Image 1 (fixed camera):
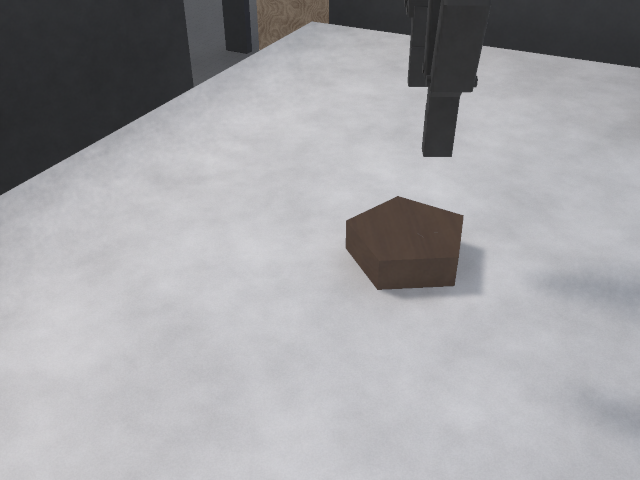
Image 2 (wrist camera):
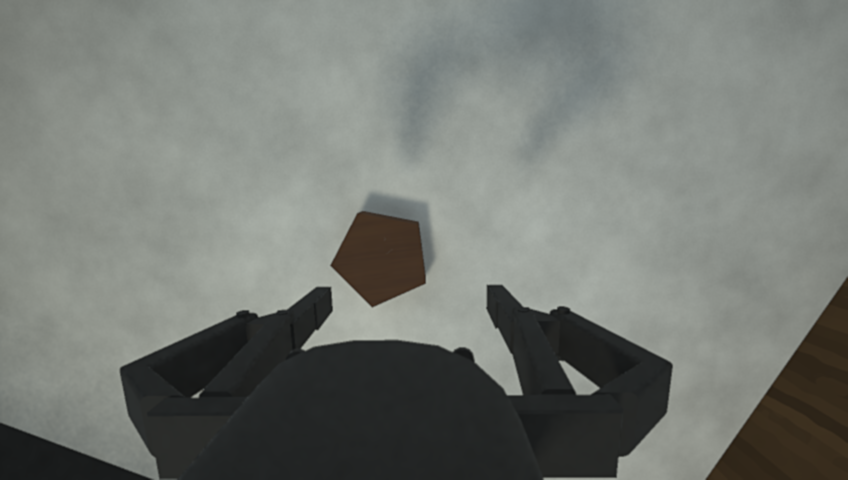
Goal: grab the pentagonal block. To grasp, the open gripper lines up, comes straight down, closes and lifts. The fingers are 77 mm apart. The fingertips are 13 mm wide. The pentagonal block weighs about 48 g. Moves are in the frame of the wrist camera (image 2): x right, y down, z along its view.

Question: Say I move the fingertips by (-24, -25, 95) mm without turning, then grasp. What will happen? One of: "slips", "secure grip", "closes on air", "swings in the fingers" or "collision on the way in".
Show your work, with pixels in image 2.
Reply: Open fingertips: (336, 245) and (432, 243)
Their height above the table: 11 mm
Way in: clear.
The fingers overlap it by 10 mm from their tips.
Width at the pads: 65 mm
Once gripped, the pads press on it about 20° from head-on.
Weight: about 48 g
Center of mass: (382, 256), 10 mm horizontally from the middle of where it's gripped
The pads can hold that.
Answer: secure grip

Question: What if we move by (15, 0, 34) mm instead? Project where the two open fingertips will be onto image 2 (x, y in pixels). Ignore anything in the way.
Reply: (372, 288) and (499, 286)

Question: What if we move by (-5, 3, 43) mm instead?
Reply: (343, 291) and (464, 290)

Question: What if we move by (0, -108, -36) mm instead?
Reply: (306, 39) and (504, 34)

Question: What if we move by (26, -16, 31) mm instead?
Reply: (390, 263) and (519, 261)

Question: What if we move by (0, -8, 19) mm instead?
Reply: (342, 277) and (479, 275)

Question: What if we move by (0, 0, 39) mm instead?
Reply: (350, 287) and (474, 285)

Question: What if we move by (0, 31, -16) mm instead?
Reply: (323, 372) and (494, 371)

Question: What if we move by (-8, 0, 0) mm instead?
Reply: (315, 298) and (469, 296)
